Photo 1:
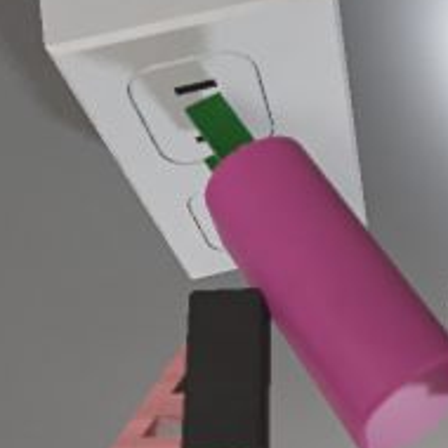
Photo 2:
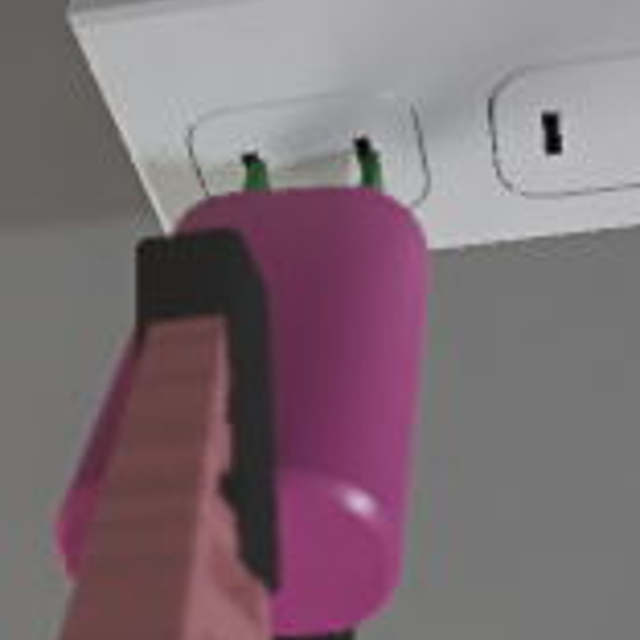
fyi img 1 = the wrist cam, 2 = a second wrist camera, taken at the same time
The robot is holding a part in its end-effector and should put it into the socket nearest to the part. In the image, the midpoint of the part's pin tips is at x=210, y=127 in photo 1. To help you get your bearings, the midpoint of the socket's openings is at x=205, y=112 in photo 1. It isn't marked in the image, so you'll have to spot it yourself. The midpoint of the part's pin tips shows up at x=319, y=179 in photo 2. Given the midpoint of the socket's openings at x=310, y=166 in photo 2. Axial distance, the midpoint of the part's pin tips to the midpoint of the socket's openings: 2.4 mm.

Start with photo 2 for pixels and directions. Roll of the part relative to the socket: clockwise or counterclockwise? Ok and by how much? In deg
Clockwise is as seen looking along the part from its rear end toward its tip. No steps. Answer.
clockwise, 2 degrees
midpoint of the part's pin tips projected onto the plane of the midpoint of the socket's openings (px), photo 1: x=208, y=116
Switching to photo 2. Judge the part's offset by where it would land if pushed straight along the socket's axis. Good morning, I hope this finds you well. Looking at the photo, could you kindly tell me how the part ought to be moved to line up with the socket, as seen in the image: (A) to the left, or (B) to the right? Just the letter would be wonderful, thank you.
A
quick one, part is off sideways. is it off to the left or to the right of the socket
to the right
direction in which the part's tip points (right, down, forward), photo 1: [-0.56, -0.73, 0.39]
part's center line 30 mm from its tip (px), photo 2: x=281, y=333
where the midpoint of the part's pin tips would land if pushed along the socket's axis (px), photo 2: x=319, y=163
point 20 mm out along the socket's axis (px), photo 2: x=306, y=305
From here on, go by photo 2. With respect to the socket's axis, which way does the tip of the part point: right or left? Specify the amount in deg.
right, 6 degrees
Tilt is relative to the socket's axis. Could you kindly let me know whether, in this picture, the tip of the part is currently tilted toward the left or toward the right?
The tip is tilted toward the right.
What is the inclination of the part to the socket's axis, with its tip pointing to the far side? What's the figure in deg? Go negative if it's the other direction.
+18
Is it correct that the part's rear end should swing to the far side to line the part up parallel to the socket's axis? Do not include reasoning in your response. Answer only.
yes
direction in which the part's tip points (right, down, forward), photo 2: [0.11, -0.61, 0.78]
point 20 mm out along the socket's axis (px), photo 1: x=226, y=211
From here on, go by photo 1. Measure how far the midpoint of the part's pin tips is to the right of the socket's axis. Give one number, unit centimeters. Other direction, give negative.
+0.03
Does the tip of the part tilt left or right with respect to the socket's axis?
left
